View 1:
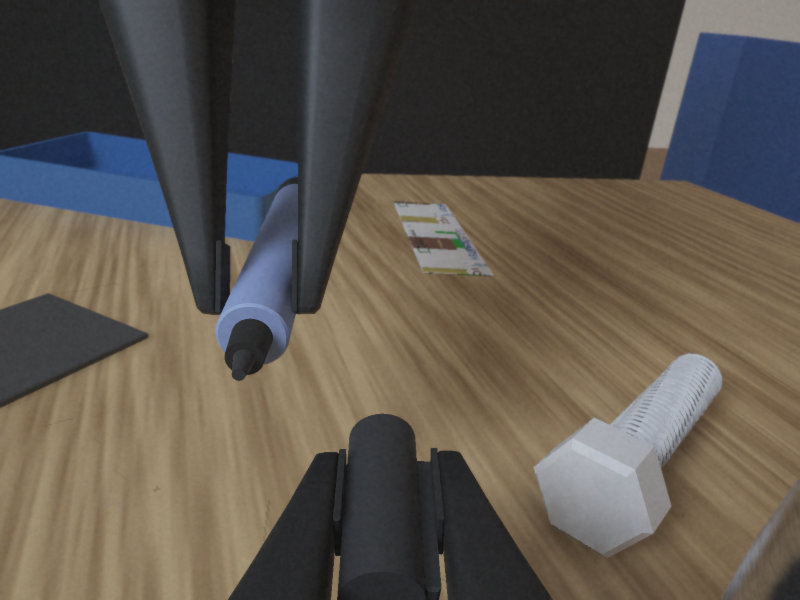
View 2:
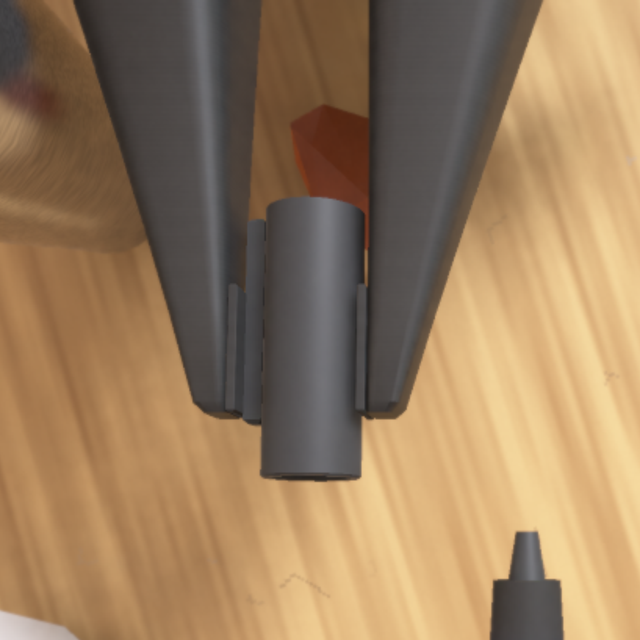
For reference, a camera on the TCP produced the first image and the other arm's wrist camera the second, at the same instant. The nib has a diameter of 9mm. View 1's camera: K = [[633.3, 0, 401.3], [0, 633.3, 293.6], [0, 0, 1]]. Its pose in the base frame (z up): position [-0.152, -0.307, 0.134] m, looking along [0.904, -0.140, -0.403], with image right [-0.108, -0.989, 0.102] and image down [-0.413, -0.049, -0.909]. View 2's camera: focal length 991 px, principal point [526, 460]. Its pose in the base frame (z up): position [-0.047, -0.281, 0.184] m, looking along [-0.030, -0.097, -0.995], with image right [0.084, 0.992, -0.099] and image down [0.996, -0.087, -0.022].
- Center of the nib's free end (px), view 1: [238, 375]
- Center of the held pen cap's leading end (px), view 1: [382, 439]
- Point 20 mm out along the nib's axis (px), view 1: [214, 443]
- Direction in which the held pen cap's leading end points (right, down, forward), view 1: [-0.02, -0.47, 0.88]
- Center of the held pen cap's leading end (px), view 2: [311, 478]
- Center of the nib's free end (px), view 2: [526, 531]
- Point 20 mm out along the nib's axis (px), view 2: [526, 366]
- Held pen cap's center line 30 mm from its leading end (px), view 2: [315, 254]
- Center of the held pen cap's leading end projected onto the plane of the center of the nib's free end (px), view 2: [310, 532]
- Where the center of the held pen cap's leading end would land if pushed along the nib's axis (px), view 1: [382, 416]
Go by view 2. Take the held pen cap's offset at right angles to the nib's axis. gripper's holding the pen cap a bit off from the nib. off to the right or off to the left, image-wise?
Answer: to the left
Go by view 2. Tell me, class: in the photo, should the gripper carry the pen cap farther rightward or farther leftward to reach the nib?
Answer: It should carry it farther rightward.
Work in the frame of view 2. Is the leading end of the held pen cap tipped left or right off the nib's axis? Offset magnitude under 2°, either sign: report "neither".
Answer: neither
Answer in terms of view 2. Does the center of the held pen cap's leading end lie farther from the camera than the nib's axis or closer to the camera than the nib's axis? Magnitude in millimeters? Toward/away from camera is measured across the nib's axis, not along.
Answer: Farther, 13.7 mm
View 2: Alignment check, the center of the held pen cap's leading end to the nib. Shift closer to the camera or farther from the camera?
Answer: Closer
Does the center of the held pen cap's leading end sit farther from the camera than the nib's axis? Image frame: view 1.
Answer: Yes
